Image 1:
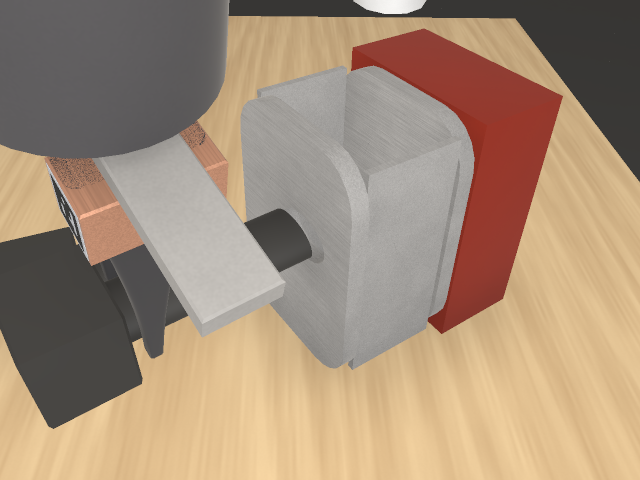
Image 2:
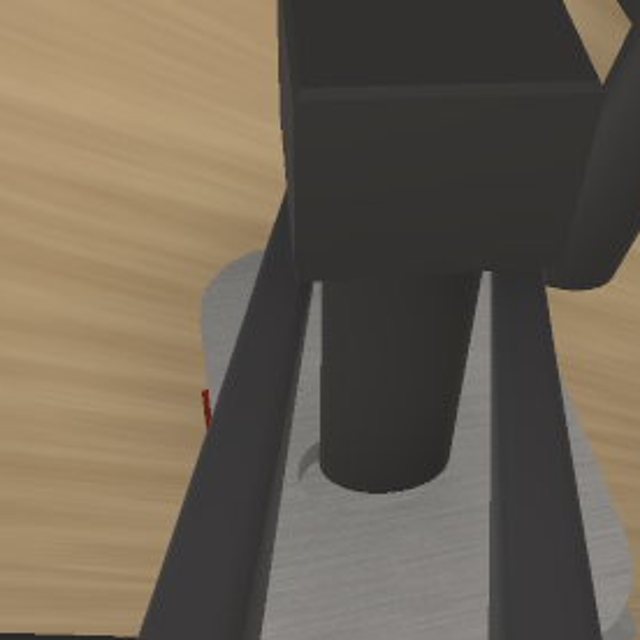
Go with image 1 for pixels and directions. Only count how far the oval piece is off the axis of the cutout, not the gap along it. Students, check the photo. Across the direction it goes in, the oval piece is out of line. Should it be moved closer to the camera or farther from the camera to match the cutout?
Closer
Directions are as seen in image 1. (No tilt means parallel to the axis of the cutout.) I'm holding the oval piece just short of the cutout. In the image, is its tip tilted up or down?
Up
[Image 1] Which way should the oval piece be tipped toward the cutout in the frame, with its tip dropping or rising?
dropping
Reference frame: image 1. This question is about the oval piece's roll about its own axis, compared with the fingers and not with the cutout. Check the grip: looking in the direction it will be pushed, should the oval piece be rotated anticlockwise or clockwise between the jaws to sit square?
It should be rotated clockwise between the jaws.
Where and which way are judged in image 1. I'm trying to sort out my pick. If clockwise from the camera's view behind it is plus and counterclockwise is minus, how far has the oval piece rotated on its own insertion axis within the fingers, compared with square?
-11°
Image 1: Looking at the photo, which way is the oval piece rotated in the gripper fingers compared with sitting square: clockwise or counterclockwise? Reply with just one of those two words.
counterclockwise
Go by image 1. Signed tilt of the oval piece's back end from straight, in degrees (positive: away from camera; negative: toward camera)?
+2°
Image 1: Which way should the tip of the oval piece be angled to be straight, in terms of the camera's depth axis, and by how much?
Away from the camera, 2°
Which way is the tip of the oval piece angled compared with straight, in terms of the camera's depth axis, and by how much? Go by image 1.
Toward the camera, 2°
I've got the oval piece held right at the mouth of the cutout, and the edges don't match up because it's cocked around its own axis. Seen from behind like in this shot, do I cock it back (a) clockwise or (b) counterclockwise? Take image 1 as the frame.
b
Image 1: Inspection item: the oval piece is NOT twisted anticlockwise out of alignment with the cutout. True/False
True
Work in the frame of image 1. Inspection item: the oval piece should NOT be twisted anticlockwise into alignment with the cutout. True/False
False
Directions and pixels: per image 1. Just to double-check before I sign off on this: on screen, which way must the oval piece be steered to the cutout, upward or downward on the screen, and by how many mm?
Downward, 2.1 mm
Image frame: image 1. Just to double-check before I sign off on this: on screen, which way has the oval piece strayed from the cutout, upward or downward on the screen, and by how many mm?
Upward, 2.1 mm
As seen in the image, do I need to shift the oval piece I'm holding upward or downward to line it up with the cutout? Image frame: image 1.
downward
